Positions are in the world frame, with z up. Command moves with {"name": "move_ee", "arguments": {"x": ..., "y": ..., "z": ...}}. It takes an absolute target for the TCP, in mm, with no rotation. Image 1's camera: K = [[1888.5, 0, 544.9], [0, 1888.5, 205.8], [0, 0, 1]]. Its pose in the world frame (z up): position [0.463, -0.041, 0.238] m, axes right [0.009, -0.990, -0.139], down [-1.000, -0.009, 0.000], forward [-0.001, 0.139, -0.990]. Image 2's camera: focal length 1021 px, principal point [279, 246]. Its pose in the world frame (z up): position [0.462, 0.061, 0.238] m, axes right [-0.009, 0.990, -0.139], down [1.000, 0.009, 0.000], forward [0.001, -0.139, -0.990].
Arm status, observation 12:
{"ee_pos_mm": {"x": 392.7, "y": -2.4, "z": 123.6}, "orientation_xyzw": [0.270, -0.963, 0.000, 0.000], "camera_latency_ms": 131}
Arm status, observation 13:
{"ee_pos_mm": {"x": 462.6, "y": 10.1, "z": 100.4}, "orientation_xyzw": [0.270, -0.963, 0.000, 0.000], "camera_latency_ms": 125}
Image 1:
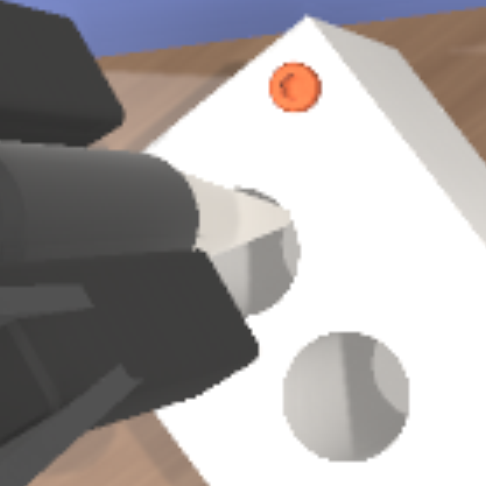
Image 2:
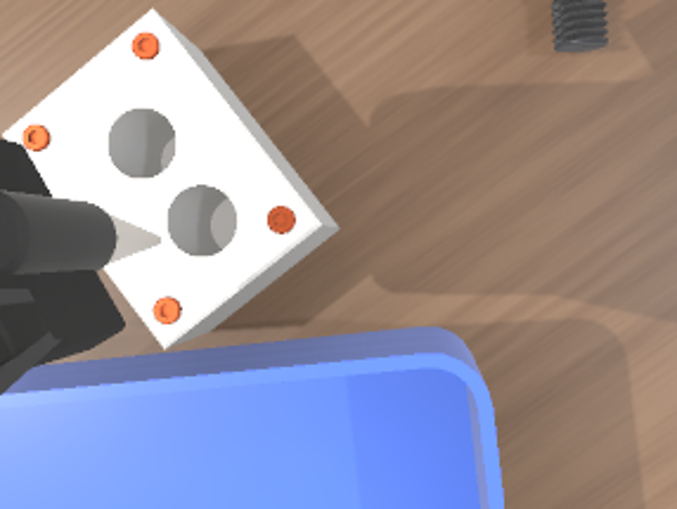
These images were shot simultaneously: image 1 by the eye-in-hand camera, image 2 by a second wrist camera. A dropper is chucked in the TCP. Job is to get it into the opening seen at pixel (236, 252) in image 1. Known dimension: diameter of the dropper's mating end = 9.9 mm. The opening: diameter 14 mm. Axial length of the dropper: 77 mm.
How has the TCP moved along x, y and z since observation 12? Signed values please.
{"x": 69.9, "y": 12.5, "z": -23.2}
